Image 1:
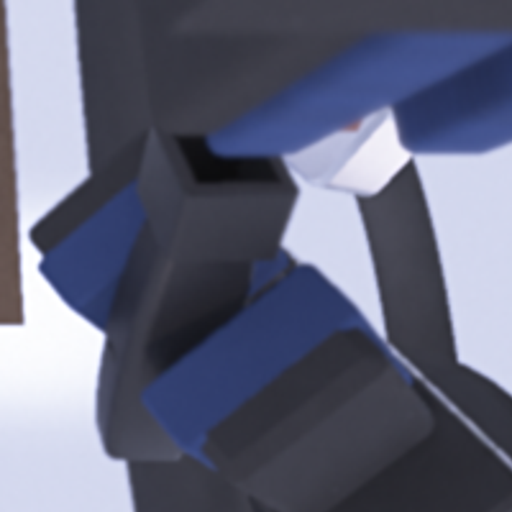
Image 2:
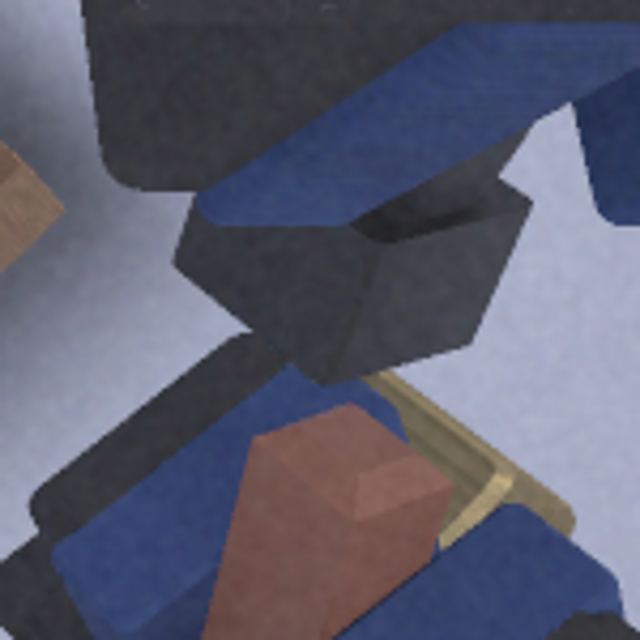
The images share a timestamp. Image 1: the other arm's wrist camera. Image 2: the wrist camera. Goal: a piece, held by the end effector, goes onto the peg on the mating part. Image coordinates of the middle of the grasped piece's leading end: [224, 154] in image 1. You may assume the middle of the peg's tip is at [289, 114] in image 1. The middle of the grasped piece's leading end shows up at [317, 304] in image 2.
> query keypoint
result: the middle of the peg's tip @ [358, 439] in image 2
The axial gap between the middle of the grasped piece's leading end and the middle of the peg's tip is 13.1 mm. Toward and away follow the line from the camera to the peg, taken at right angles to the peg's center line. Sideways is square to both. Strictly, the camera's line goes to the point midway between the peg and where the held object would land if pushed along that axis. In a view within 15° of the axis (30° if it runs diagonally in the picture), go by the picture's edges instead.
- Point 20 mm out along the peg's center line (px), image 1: [228, 243]
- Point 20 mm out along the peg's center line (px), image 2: [432, 183]
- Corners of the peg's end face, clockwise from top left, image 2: [300, 426], [357, 405], [417, 452], [359, 474]
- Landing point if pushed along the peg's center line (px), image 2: [274, 468]
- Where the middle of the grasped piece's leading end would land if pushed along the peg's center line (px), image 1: [263, 67]

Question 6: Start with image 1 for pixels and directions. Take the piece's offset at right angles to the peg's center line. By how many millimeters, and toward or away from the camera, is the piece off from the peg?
6 mm away from the camera.

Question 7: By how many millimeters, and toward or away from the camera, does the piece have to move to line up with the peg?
6 mm toward the camera.

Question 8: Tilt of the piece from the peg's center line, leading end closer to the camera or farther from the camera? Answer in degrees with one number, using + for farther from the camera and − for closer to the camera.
+3

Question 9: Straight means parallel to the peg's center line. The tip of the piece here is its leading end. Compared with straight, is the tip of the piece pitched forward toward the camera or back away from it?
The tip is pitched back away from the camera.

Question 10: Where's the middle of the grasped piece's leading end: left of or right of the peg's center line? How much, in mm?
Left, 4 mm

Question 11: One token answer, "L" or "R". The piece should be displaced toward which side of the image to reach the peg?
R

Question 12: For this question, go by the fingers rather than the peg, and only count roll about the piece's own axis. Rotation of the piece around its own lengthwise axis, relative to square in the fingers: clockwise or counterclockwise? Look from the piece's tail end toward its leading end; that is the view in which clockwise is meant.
Counterclockwise

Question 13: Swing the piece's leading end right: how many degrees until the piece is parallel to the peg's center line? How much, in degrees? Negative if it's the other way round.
+5

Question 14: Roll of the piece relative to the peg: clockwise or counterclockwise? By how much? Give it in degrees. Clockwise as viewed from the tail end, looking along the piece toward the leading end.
Counterclockwise, 1°
